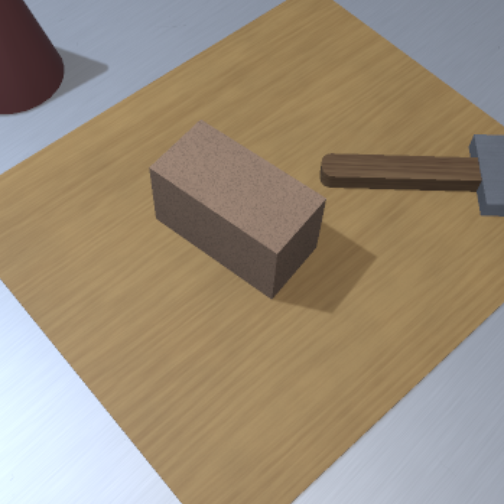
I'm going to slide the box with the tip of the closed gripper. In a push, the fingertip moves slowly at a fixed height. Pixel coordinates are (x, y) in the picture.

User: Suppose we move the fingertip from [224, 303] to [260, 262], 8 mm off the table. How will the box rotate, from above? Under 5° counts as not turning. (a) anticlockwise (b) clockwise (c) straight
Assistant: a
